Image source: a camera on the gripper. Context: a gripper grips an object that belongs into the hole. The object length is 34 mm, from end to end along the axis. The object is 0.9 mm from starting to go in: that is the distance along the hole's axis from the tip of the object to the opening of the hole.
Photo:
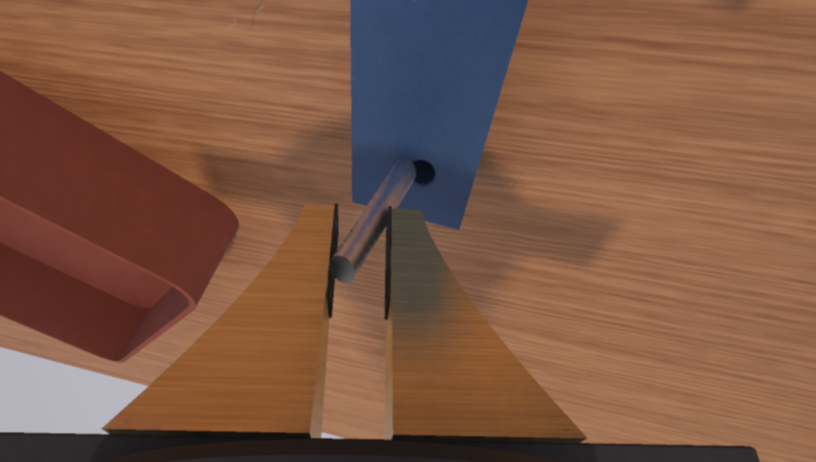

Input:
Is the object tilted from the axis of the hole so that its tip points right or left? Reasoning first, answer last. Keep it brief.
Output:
Tip at [404, 172]
30 mm back along its center line: [350, 256]
If it were straight, that would be at [369, 275]
The difference has a component of 23.2 px left
At about 4.74 px/mm, that's 23.2 / 4.74 = 4.9 mm
Its rear end leans asin(4.9 / 30) = 9° that way, so its tip points right
Answer: Right
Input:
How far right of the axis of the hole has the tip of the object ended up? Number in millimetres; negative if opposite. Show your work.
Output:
Tip at [404, 172], hole at [421, 173]
Gap along the axis ≈ 0.9 mm
Pushed straight in, it lands at [405, 169]
Its miss has a component of 16.5 px left
Scale that way ≈ 4.06 px/mm
Offset = 16.5 / 4.06 = 4.1 mm
Answer: -4.1
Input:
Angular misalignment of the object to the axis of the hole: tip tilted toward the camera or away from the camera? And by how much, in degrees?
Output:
8° away
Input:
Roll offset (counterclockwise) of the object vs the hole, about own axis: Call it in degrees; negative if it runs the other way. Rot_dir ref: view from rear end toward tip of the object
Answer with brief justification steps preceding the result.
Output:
Across its tip, its midline runs from [394, 168] to [415, 176]
Matched to the hole, that would run from [394, 168] to [415, 176]
So it's rolled about 0°
Answer: 0
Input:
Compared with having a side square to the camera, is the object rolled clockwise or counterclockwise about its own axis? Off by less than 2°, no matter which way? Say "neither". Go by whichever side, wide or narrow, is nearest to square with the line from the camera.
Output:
Counterclockwise
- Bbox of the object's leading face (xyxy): [393, 158, 415, 185]
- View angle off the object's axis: 44°
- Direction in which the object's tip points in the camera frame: [0.38, -0.66, 0.65]
